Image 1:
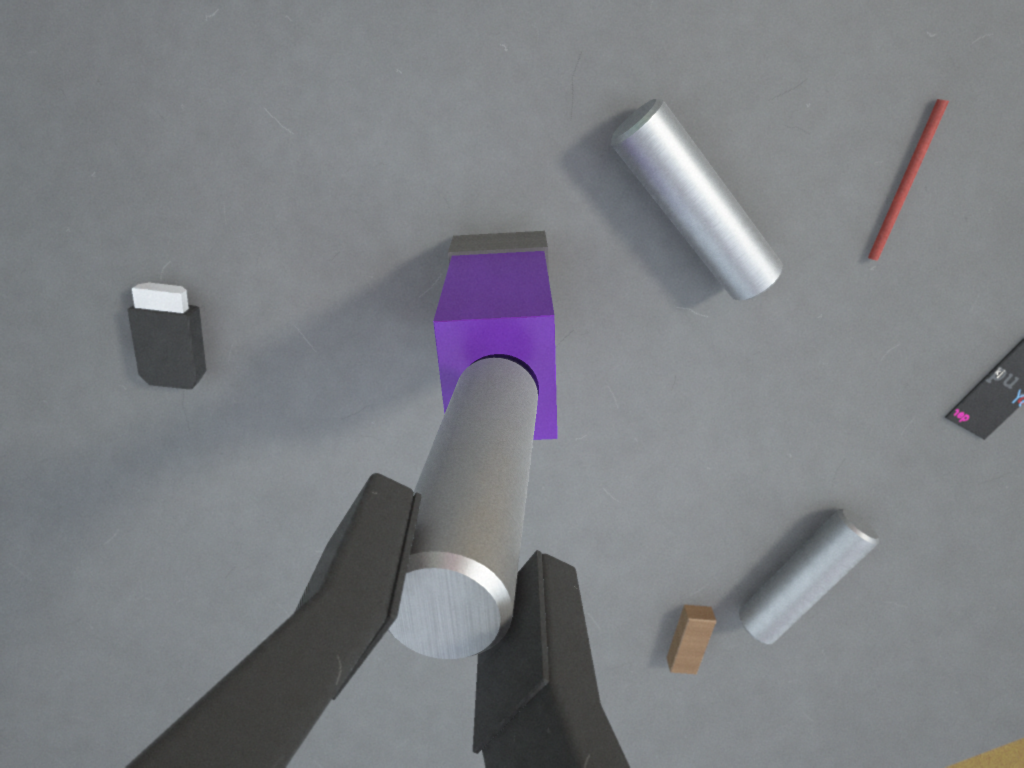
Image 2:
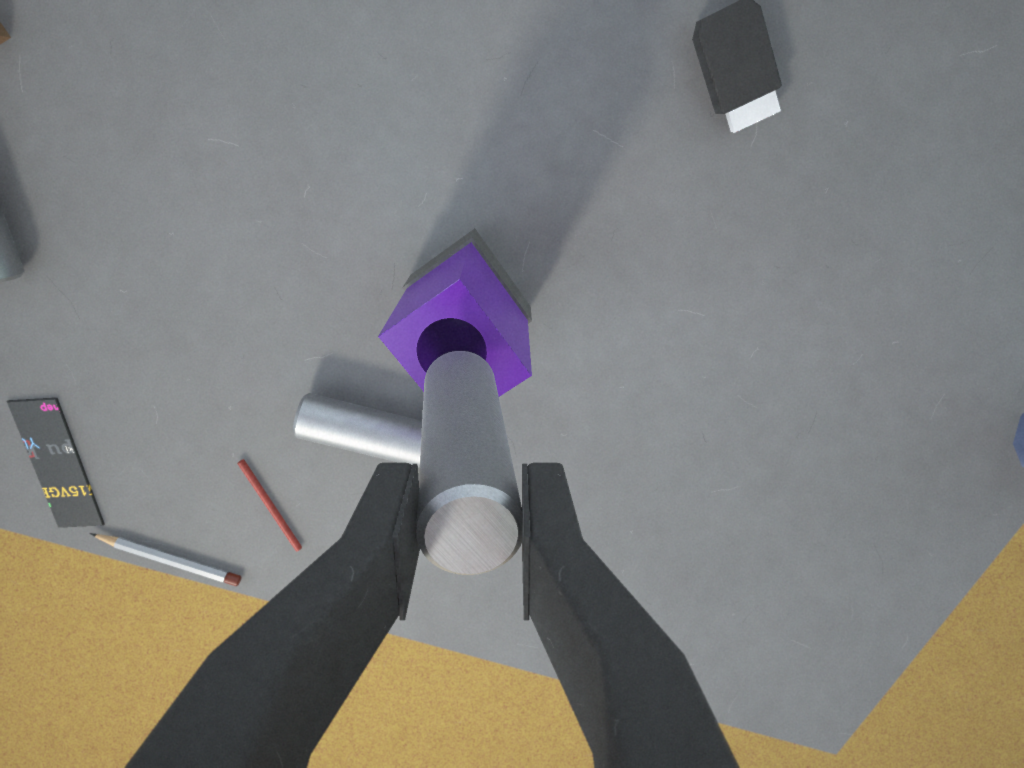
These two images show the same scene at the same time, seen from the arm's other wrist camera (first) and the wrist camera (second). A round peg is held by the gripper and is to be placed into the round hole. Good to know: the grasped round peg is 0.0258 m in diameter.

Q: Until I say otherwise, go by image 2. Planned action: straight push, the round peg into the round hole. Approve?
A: Not yet. Tilt the round peg's back end 6° left, pivoting on its tip. Move the round peg 5.4 mm left and 4.9 mm towards the camera. Then guide it straight in.
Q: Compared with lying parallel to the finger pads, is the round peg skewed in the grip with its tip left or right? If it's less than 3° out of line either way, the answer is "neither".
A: left
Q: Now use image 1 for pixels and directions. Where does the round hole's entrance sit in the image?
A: (499, 389)
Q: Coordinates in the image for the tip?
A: (497, 393)
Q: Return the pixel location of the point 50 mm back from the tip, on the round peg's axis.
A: (474, 482)
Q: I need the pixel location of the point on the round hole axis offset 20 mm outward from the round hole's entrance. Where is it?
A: (498, 420)
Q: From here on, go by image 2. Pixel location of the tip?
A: (459, 381)
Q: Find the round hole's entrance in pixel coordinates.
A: (451, 351)
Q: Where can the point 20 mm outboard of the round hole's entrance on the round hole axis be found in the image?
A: (446, 371)
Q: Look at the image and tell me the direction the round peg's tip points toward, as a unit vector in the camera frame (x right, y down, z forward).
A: [-0.10, -0.39, 0.92]
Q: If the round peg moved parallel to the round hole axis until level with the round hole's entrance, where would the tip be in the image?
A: (462, 366)
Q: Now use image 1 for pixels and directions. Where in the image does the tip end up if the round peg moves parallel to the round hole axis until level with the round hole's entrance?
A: (498, 370)
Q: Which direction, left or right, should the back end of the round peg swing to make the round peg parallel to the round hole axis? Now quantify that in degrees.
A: right, 5°
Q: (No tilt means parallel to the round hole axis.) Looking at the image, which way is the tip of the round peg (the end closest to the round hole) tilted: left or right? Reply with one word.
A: right
